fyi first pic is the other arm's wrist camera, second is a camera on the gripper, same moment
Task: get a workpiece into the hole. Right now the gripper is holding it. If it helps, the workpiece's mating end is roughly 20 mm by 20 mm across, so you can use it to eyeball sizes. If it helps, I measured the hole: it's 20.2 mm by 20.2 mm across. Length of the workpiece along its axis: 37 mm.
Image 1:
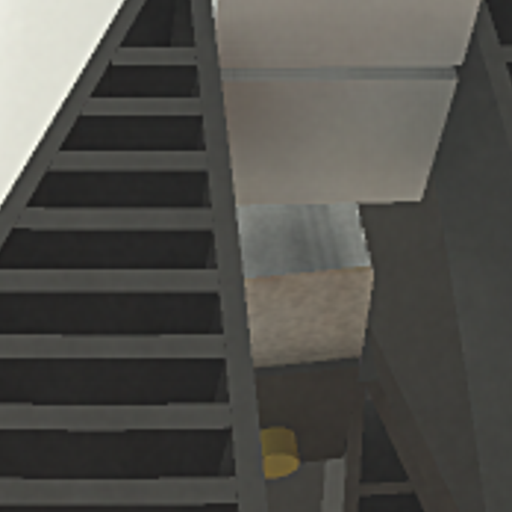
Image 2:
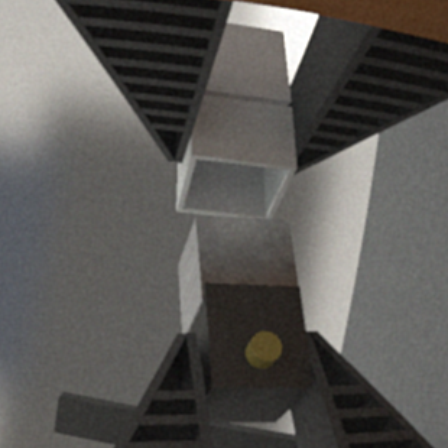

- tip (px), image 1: (270, 208)
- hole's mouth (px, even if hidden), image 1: (293, 118)
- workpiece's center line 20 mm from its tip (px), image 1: (263, 315)
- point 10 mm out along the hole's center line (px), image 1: (281, 179)
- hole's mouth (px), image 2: (233, 190)
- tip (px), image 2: (231, 241)
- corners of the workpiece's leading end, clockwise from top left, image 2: (197, 214), (285, 220), (260, 264), (180, 260)
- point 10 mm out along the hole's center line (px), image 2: (233, 228)
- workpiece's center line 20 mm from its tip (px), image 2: (239, 325)
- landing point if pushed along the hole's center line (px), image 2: (230, 188)
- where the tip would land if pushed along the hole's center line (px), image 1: (286, 124)
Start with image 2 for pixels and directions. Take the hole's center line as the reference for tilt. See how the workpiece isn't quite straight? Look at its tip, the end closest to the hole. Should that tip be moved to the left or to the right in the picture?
Right
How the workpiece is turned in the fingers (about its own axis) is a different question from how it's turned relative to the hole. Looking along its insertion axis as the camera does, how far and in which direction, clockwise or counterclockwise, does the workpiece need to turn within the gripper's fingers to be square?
It needs to turn 5° counterclockwise in the fingers.
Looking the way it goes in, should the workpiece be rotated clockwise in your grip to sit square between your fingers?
No
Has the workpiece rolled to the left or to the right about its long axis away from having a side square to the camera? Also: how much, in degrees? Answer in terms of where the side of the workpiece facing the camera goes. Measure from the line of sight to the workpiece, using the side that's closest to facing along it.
17° right
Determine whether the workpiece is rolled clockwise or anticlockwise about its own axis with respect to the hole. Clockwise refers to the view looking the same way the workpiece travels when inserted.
clockwise
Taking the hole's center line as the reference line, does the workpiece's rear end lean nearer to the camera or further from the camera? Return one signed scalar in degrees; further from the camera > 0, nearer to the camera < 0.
-1
